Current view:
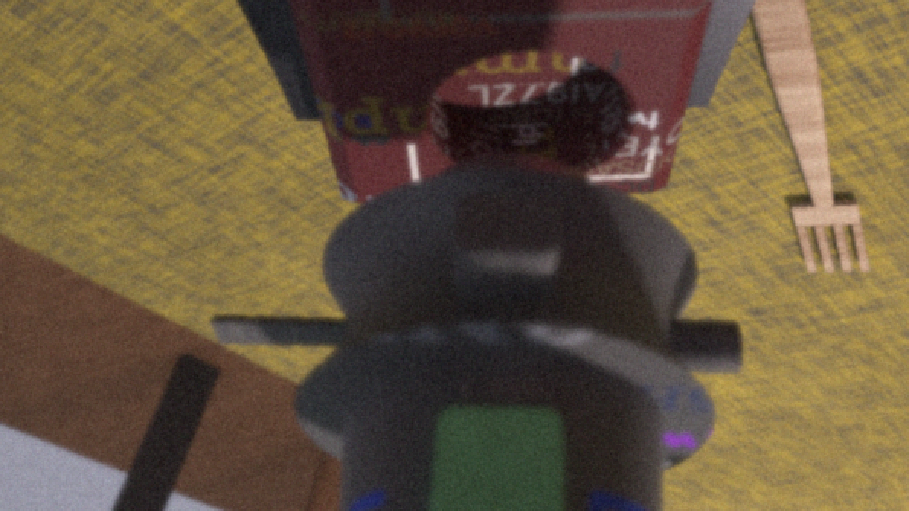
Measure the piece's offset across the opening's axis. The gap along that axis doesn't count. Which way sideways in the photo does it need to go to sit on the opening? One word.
right

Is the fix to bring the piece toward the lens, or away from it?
Away from the lens, 1.4 mm.

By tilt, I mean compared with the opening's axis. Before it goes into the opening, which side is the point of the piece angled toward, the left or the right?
It's angled toward the right.

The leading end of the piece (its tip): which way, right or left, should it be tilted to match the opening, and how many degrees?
Left, 4°

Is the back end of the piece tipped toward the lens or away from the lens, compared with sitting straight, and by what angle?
Toward the lens, 4°

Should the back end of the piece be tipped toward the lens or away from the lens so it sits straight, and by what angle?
Away from the lens, 4°
